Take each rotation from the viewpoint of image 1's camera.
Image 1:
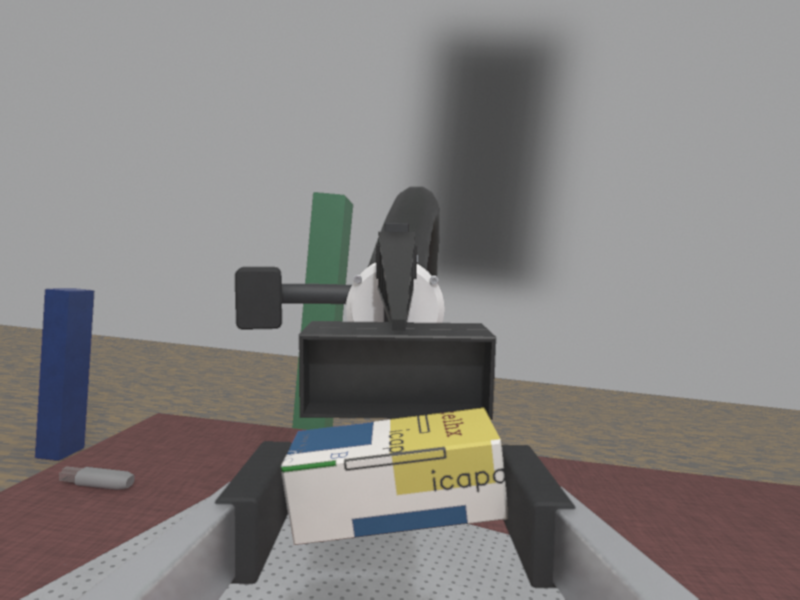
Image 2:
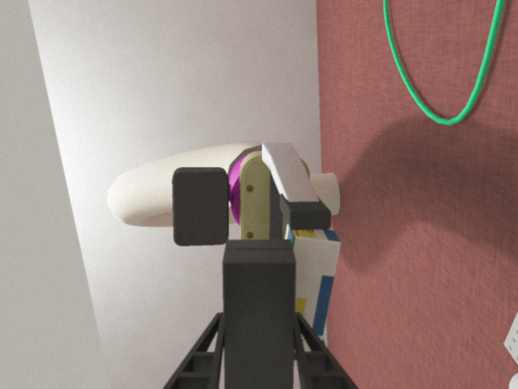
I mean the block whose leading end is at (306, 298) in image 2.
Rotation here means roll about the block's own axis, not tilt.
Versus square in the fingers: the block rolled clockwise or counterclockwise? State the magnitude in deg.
counterclockwise, 8 deg
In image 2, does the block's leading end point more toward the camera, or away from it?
toward
